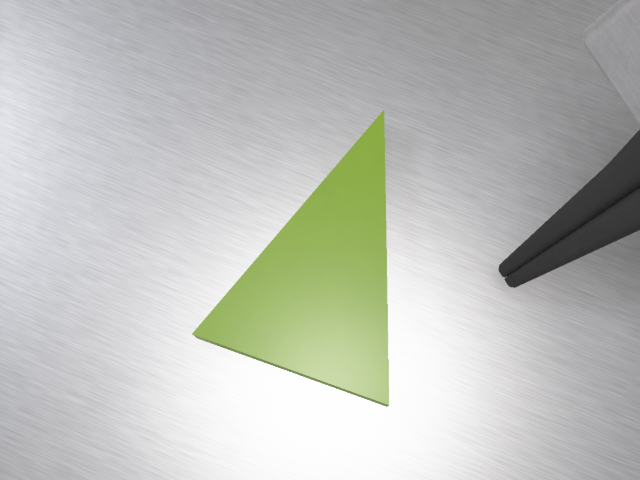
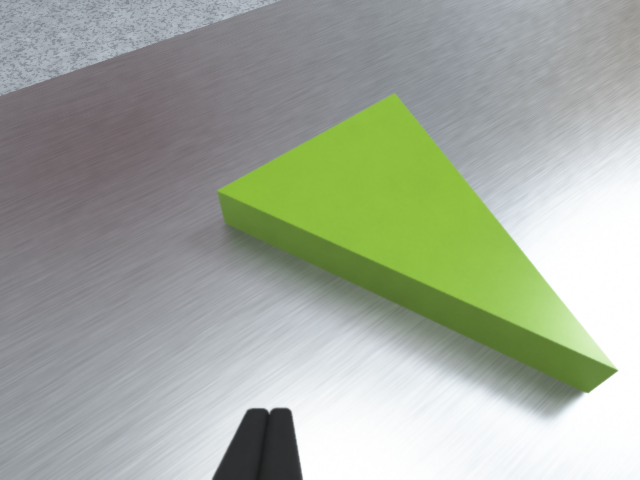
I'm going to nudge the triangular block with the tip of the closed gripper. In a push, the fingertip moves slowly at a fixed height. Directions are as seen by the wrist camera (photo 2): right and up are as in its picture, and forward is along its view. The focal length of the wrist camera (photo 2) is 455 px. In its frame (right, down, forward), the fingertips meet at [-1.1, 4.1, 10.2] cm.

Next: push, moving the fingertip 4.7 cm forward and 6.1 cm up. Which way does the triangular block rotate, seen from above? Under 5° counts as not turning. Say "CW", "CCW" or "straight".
CW

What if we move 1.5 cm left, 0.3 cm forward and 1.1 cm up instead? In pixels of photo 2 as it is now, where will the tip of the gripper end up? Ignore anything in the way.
[208, 374]

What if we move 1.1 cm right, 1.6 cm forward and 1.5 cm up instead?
[319, 341]
